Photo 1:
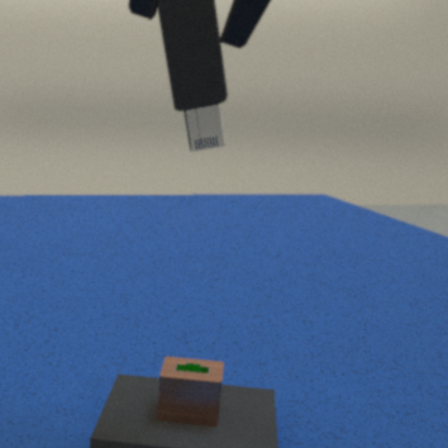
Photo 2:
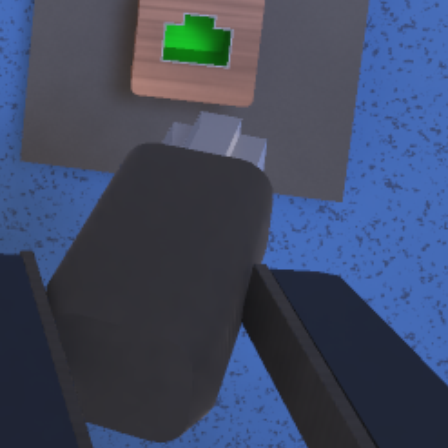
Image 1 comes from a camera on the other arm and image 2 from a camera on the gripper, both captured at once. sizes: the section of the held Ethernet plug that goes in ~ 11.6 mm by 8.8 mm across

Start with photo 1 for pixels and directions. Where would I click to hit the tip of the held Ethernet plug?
(207, 146)
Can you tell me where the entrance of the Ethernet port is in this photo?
(192, 368)
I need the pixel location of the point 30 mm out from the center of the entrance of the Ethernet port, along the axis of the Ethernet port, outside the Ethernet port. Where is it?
(198, 291)
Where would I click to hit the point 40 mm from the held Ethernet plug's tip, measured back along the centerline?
(189, 25)
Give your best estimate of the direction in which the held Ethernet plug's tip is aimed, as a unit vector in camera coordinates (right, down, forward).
[0.23, 0.86, 0.45]
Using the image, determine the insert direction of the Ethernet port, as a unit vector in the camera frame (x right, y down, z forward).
[-0.02, 0.94, 0.33]
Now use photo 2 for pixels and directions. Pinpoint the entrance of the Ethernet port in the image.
(196, 45)
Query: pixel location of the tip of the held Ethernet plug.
(217, 152)
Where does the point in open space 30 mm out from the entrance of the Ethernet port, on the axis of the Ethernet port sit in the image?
(204, 75)
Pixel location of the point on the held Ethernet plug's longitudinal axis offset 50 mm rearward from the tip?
(120, 362)
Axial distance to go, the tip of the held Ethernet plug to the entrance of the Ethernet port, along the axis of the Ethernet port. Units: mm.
82 mm
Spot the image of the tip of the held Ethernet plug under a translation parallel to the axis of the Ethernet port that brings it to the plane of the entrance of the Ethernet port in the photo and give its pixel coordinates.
(191, 44)
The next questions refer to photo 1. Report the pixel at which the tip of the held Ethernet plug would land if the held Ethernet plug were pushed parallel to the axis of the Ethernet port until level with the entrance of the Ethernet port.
(190, 368)
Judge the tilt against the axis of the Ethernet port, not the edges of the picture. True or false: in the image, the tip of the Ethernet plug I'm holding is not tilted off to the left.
True
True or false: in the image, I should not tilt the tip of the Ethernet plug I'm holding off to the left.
False
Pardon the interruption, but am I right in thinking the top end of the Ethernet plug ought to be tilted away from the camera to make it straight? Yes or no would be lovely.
Yes
